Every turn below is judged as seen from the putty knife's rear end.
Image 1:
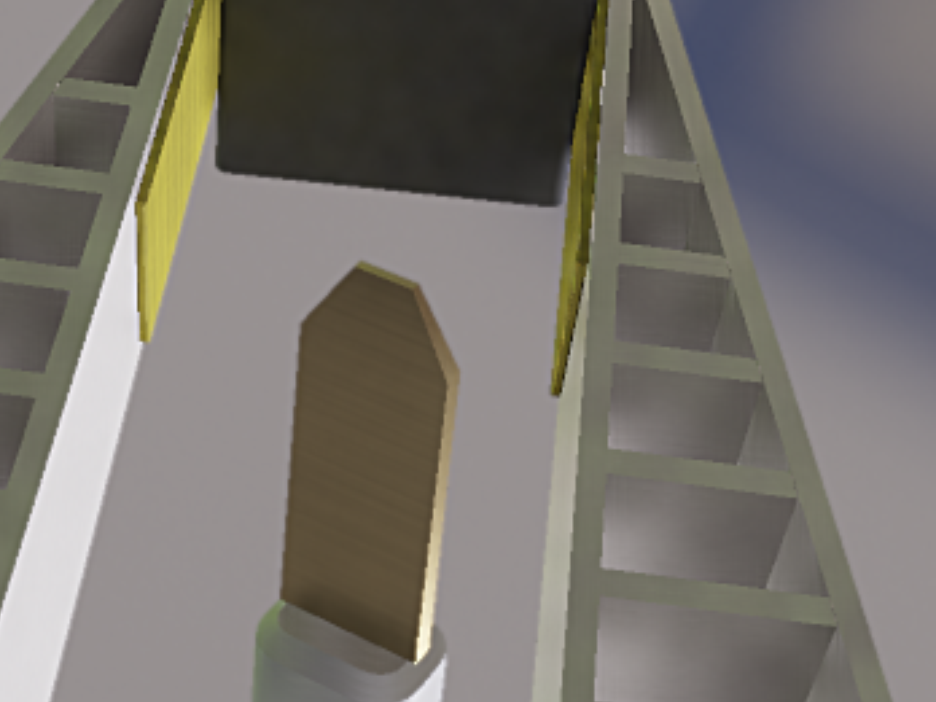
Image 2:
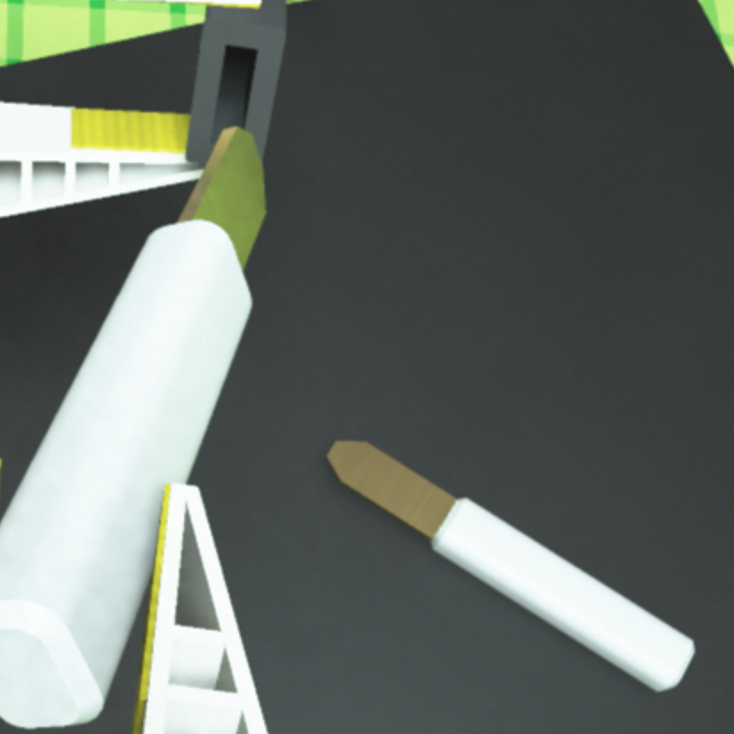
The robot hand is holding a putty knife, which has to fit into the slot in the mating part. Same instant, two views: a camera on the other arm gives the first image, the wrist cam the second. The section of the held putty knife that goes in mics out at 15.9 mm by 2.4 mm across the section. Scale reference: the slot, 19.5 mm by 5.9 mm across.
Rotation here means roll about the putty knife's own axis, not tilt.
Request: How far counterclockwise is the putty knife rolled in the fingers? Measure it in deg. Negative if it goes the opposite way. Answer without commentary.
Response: 27
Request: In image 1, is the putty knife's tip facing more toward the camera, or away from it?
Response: Toward
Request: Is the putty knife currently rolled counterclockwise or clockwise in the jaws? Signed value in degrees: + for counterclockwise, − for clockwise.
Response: 27
